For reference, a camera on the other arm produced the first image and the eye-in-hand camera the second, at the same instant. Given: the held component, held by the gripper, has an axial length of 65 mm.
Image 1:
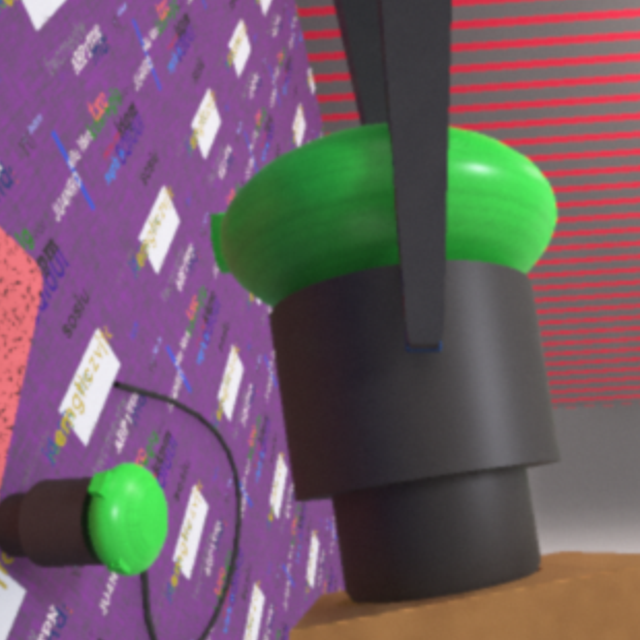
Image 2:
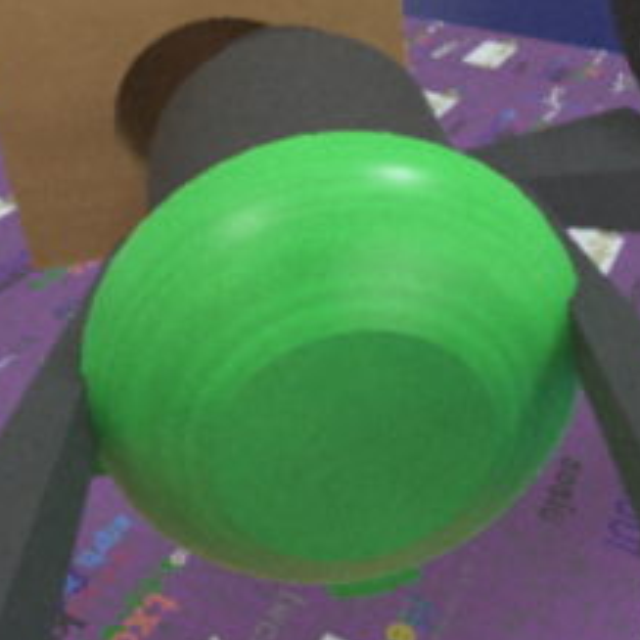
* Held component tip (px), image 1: [445, 583]
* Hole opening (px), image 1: [439, 585]
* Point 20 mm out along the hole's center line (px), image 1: [420, 466]
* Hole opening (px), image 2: [226, 119]
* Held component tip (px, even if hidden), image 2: [285, 111]
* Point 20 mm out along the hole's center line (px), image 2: [225, 192]
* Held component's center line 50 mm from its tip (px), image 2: [332, 337]
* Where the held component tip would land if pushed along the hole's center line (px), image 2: [285, 109]
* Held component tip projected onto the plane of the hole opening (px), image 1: [446, 588]
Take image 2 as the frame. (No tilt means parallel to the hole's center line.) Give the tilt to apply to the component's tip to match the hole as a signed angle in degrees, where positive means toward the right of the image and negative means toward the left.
+3°
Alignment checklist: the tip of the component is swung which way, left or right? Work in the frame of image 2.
left
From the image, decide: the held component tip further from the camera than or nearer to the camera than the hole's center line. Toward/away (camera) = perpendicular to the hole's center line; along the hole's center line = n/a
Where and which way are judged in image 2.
Nearer
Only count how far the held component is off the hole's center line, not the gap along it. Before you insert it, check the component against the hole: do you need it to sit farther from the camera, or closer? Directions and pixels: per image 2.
Farther
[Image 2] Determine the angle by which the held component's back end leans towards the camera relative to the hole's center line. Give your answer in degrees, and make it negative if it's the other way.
0
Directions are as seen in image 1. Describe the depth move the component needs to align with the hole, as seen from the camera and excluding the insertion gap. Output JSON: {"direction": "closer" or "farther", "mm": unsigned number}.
{"direction": "farther", "mm": 9.2}
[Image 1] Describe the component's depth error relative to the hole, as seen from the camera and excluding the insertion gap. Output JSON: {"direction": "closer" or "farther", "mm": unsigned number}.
{"direction": "closer", "mm": 9.2}
